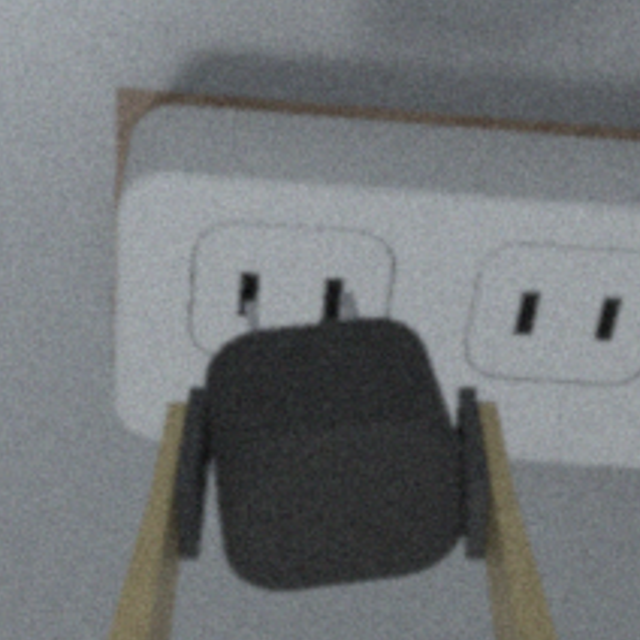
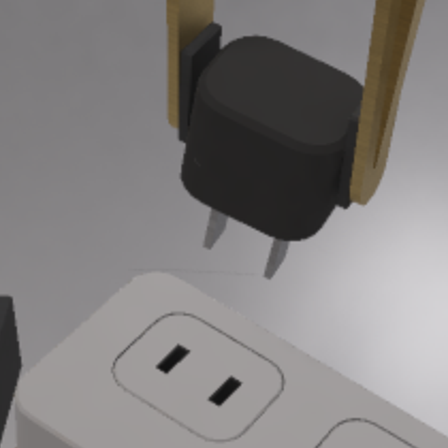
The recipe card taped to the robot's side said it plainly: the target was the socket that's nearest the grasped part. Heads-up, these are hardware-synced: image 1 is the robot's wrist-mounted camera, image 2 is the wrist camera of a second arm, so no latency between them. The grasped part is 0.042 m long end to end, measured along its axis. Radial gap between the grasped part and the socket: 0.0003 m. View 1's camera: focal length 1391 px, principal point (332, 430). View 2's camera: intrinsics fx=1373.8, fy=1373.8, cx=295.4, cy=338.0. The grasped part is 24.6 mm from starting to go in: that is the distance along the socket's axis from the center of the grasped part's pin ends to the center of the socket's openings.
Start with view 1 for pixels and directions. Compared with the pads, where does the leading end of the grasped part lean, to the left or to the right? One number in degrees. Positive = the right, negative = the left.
-8
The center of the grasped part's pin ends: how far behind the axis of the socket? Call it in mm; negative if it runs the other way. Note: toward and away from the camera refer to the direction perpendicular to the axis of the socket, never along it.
-11.4
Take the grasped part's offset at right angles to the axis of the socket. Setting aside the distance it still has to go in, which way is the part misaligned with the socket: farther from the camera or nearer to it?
Nearer
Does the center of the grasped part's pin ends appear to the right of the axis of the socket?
yes
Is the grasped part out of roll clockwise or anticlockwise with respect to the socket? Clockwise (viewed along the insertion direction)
anticlockwise
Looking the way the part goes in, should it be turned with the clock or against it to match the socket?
With it
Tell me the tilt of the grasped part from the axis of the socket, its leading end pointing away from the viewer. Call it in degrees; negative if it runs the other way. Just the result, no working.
-1
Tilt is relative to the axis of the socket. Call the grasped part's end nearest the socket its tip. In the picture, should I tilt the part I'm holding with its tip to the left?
No
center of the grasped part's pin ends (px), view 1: (299, 315)
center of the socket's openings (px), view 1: (290, 297)
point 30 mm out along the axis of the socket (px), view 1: (295, 410)
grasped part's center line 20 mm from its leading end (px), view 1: (319, 402)
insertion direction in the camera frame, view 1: [-0.04, -0.58, 0.81]
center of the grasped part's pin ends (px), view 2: (243, 254)
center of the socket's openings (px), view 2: (198, 375)
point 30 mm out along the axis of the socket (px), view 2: (211, 268)
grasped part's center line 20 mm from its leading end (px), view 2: (262, 180)
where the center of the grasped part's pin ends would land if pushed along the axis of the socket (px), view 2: (231, 340)
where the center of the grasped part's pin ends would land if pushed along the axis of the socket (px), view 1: (295, 229)
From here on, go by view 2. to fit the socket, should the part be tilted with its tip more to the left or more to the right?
right
